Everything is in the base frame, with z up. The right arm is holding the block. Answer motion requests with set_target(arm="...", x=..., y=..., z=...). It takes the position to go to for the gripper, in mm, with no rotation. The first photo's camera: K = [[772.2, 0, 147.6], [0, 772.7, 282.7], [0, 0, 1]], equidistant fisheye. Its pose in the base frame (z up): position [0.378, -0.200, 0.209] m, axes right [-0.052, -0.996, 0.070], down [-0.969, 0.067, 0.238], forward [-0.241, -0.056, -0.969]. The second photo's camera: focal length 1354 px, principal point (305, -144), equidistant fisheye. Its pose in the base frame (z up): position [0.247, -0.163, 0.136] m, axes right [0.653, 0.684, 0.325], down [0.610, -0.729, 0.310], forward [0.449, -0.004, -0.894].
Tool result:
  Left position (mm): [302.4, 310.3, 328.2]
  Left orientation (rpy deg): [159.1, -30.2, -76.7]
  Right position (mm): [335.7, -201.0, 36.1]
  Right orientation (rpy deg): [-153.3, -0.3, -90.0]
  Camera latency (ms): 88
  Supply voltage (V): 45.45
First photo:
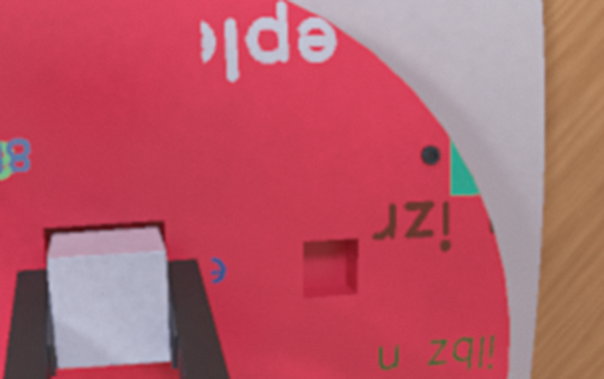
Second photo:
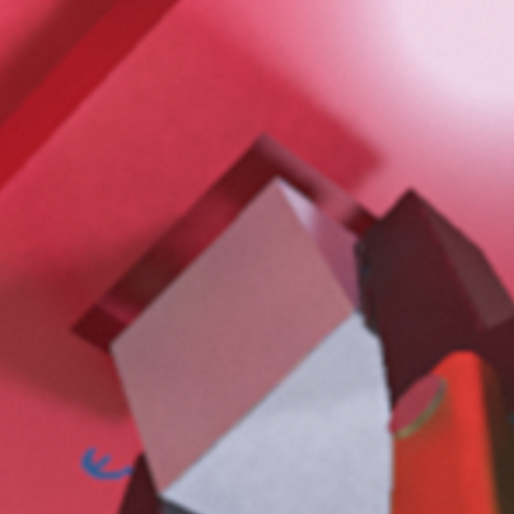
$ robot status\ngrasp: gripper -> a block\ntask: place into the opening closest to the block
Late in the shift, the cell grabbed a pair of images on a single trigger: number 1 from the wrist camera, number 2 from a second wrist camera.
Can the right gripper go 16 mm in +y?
set_target(arm="right", x=335.7, y=-185.0, z=36.1)
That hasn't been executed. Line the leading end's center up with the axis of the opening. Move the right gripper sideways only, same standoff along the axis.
set_target(arm="right", x=334.6, y=-200.8, z=36.1)
